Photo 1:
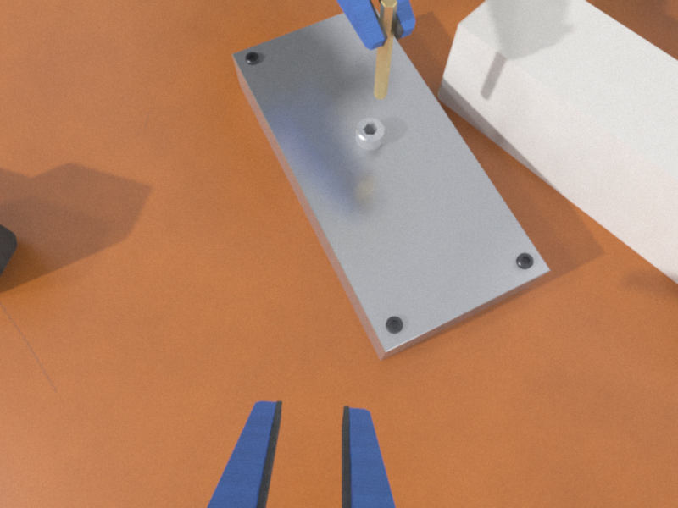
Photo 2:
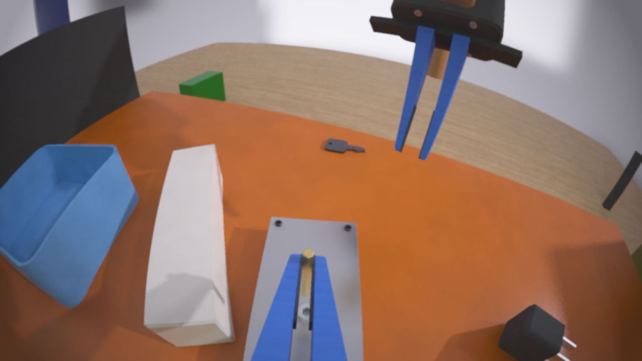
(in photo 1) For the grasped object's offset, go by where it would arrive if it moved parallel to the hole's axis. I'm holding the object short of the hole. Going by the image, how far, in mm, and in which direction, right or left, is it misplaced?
1.7 mm, right

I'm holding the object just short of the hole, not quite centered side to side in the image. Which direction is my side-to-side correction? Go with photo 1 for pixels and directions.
Leftward.

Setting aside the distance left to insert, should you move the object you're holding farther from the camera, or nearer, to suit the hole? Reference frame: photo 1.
Farther

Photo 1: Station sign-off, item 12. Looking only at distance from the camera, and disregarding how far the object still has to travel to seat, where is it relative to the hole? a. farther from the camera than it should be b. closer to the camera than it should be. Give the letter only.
b
